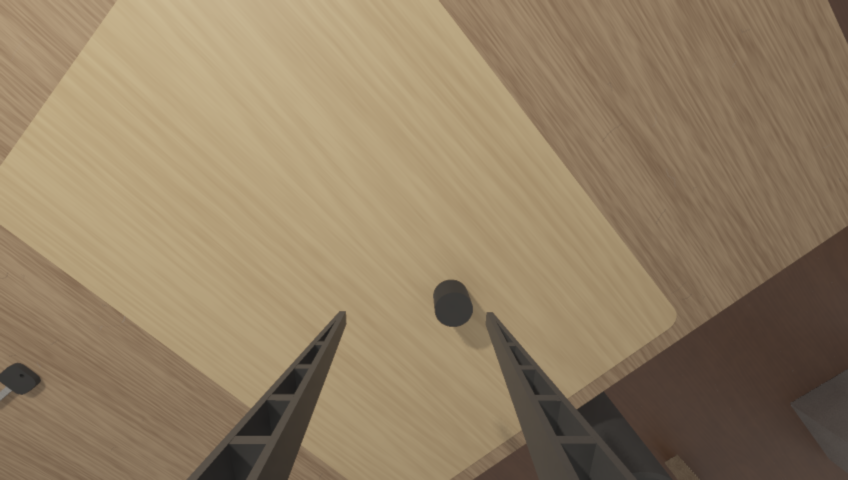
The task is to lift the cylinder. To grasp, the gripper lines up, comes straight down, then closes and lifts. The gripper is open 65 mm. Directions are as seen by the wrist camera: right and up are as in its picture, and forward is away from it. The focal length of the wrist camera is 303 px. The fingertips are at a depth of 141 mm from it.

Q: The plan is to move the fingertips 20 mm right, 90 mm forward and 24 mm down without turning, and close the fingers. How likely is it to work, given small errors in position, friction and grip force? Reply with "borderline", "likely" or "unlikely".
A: borderline

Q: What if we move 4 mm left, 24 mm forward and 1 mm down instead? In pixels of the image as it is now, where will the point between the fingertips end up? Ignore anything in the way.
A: (410, 308)

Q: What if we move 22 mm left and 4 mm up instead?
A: (370, 308)

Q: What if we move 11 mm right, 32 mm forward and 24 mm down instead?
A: (437, 345)

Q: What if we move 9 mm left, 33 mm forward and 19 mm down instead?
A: (402, 336)

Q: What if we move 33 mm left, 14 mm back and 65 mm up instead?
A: (336, 171)

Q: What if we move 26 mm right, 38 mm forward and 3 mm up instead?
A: (461, 296)

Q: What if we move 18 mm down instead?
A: (416, 356)

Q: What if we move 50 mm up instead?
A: (416, 211)
